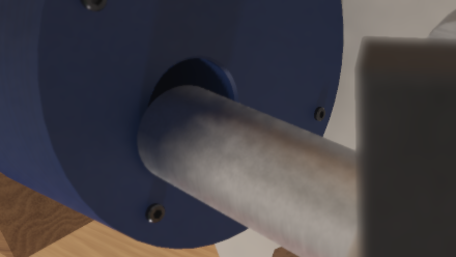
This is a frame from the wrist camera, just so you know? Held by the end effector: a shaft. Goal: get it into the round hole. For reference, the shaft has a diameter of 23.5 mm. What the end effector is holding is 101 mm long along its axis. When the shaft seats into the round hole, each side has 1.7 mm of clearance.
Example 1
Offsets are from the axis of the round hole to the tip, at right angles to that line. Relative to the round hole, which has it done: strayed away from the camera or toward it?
toward
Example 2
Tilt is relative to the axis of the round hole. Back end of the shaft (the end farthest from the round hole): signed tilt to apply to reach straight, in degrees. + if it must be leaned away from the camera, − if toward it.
4.8°
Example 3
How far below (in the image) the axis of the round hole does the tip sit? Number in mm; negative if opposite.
+5.6
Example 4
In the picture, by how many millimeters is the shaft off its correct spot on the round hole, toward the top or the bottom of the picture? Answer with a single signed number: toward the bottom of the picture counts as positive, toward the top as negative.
+5.6 mm
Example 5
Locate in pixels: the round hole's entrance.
[196, 113]
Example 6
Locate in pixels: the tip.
[184, 133]
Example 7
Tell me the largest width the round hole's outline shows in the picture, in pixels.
109 px
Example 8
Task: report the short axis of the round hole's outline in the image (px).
85 px
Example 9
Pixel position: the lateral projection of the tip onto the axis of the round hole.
[203, 116]
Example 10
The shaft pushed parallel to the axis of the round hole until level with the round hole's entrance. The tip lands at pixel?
[177, 131]
